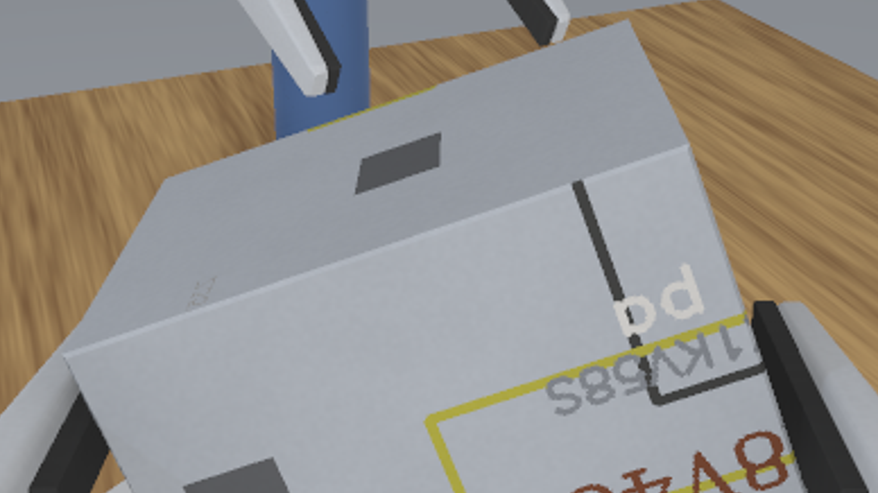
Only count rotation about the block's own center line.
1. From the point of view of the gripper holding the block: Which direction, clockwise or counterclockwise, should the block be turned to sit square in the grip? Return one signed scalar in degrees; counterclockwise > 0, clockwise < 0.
-21

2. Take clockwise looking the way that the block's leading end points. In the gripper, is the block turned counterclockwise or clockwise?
Counterclockwise

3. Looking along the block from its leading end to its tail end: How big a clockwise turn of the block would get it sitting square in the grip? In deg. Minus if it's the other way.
-21
